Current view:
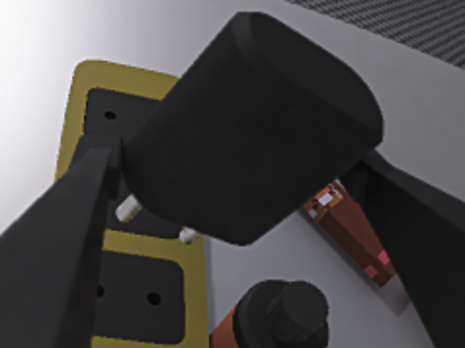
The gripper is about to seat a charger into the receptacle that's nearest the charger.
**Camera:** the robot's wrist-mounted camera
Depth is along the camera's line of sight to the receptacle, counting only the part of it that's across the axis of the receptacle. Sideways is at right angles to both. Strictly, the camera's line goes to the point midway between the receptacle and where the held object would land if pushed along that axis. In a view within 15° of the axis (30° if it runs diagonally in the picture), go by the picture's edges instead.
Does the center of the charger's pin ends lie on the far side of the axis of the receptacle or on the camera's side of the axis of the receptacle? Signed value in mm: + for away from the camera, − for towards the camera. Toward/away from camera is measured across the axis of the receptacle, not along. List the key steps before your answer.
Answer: Tip at (154, 227), receptacle at (125, 294)
Gap along the axis ≈ 43.5 mm
Pushed straight in, it lands at (118, 303)
Its miss has a component of 11.0 px towards the camera
Scale that way ≈ 2.67 px/mm
Offset = 11.0 / 2.67 = 4.1 mm
Answer: -4.1
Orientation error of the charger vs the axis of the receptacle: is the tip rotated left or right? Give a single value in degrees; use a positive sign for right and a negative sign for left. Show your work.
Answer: Tip at (154, 227)
50 mm back along its center line: (283, 106)
If it were straight, that would be at (222, 83)
The difference has a component of 66.7 px right
At about 4.99 px/mm, that's 66.7 / 4.99 = 13.4 mm
Its top leans asin(13.4 / 50) = 16° that way, so its tip points left
Answer: -16
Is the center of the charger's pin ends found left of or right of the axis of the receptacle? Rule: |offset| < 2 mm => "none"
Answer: none
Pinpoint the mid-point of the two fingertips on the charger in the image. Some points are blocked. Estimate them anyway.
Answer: (228, 152)
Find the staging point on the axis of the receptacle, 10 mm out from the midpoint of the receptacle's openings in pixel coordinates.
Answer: (133, 279)
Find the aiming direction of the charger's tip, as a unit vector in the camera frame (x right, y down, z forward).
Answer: [-0.51, 0.55, 0.66]
